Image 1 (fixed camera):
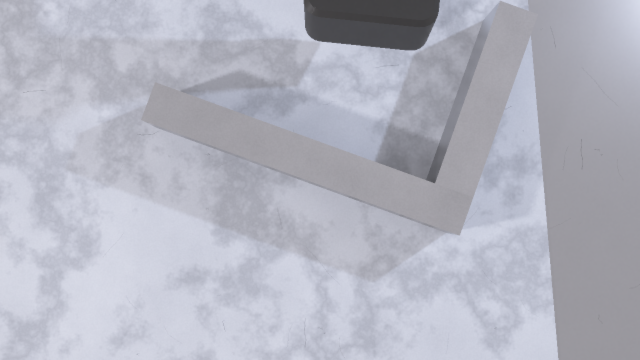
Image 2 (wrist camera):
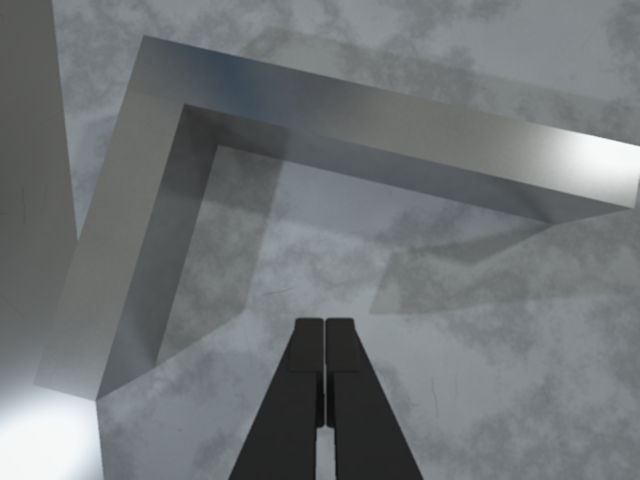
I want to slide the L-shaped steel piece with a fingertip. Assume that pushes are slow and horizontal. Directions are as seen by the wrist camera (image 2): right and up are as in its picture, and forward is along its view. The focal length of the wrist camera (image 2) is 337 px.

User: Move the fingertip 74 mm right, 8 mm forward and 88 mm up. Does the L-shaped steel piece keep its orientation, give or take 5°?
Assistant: No
